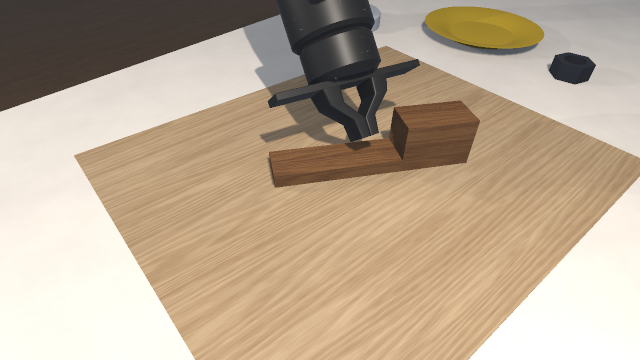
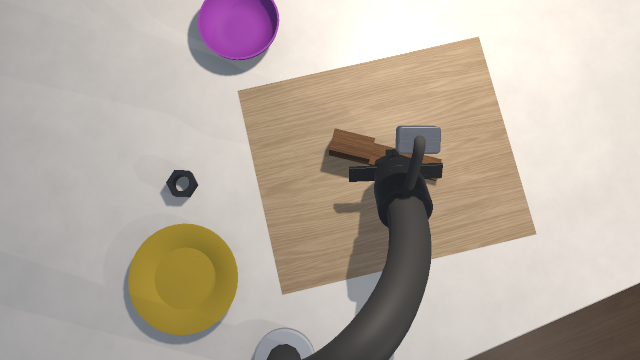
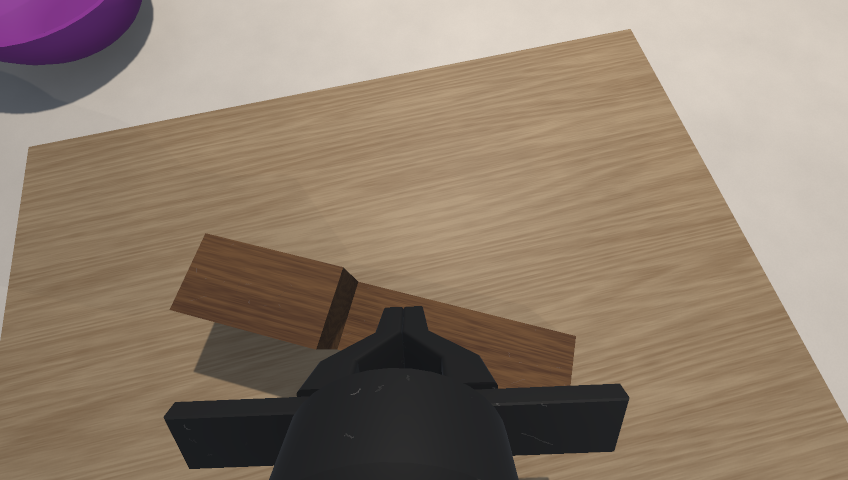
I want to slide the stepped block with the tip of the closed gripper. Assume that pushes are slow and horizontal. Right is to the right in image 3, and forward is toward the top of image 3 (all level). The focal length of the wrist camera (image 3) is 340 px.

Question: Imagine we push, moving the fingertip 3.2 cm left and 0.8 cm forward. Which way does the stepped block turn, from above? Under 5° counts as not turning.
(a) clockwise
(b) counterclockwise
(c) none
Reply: c

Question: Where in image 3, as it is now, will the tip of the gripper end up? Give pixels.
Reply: [332, 308]

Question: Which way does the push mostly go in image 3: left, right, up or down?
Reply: left

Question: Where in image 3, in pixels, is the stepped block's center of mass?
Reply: [338, 311]
